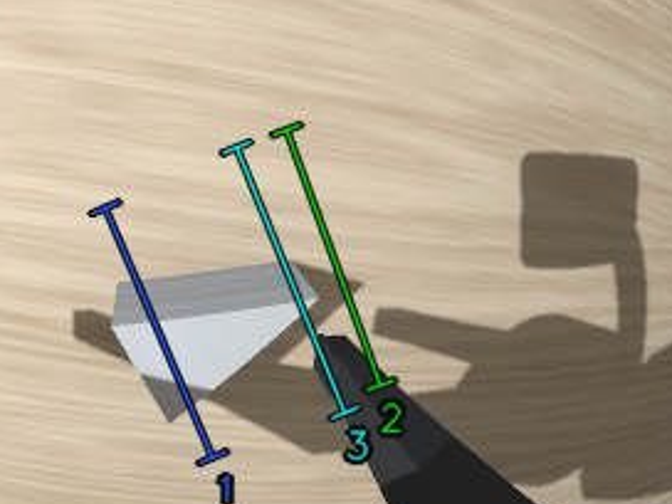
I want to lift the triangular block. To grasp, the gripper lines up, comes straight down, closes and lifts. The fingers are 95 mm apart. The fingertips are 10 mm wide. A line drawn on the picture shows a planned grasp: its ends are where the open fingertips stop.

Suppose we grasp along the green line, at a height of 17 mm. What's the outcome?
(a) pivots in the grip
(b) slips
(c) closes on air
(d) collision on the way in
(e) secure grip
c
